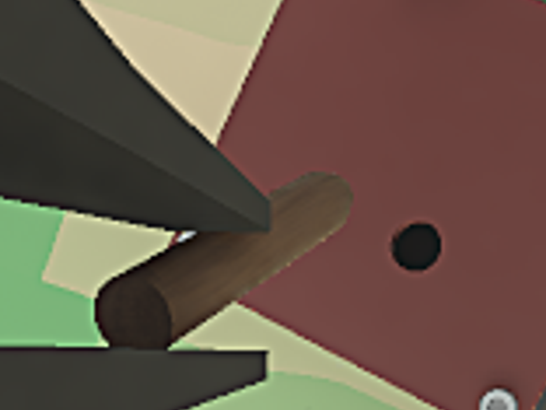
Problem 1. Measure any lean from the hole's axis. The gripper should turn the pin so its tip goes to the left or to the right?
So the tip goes to the left.

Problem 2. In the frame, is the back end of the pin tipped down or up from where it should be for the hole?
down

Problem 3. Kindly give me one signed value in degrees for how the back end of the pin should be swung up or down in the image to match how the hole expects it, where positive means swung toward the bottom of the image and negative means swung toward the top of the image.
-19°

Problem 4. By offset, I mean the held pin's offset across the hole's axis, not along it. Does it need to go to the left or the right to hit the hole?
right

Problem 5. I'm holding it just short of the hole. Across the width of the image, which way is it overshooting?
To the left.

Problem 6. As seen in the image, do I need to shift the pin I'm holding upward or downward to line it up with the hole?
downward

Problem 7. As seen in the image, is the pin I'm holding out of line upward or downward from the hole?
upward
